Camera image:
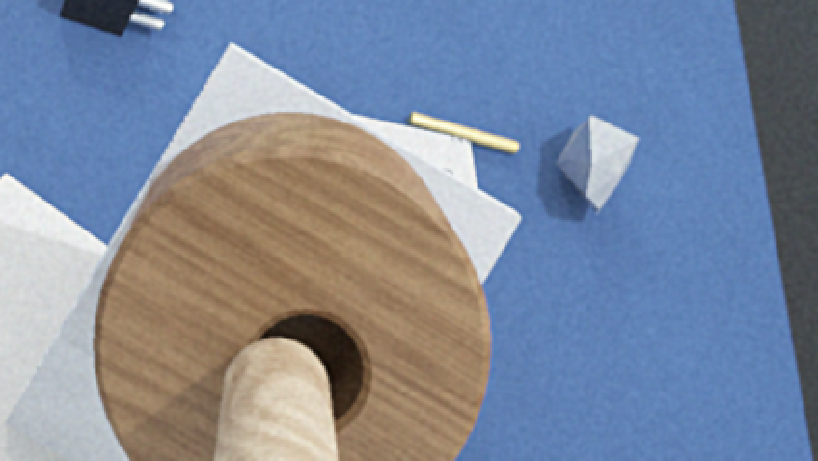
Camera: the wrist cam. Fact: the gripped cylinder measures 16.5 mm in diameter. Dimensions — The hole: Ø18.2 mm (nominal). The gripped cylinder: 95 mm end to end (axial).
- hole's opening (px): [306, 374]
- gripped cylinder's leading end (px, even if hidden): [275, 387]
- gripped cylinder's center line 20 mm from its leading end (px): [275, 440]
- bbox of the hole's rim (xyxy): [248, 317, 363, 432]
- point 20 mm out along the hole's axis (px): [309, 426]
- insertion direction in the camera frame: [0.00, 0.00, 1.00]
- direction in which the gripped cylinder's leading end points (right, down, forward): [0.00, 0.00, 1.00]

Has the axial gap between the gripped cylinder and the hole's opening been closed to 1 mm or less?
yes
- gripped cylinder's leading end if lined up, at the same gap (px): [306, 375]

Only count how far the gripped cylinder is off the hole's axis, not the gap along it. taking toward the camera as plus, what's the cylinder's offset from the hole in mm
-1.7 mm

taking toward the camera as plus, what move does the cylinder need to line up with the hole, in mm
+1.7 mm
